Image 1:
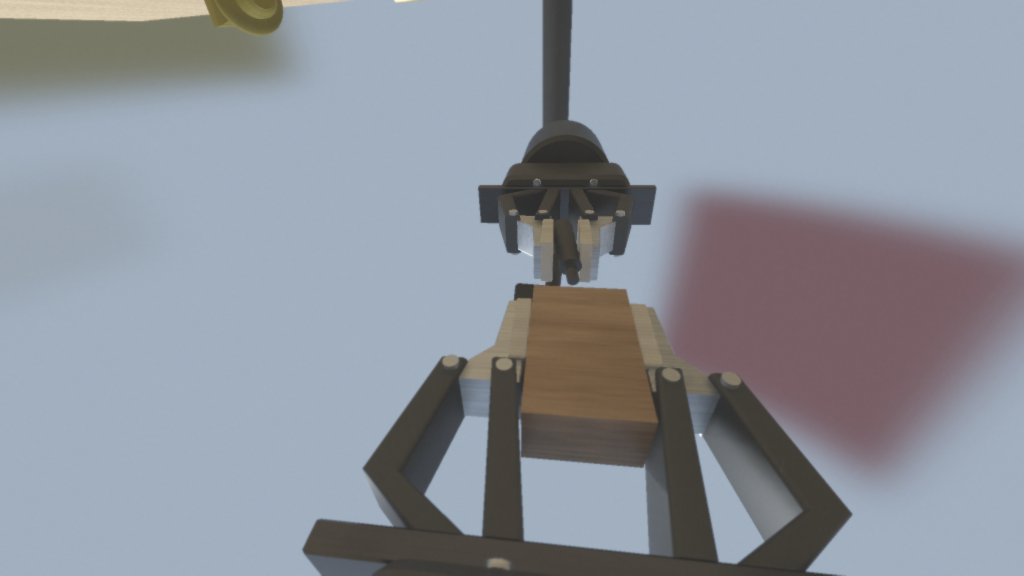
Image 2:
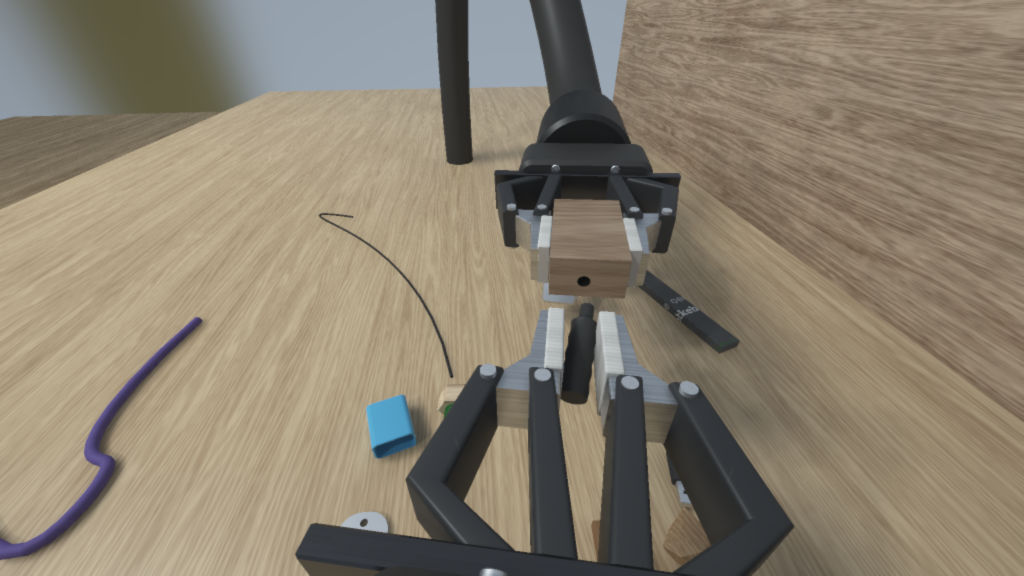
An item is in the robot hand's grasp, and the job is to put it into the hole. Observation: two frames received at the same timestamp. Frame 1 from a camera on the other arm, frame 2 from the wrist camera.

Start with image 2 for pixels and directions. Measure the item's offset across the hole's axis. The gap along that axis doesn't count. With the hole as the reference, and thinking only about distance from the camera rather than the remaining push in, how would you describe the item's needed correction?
Further from the camera
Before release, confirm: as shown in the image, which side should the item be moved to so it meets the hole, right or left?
Left
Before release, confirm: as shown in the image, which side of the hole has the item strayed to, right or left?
Right
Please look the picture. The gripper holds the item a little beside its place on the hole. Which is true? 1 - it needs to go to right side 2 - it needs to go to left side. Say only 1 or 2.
2
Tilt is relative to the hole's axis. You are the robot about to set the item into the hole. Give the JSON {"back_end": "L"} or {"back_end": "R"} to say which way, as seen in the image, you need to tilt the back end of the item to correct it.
{"back_end": "R"}
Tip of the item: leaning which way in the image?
Right
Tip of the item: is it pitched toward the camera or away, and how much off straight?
Toward, 11°
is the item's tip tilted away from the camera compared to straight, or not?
no
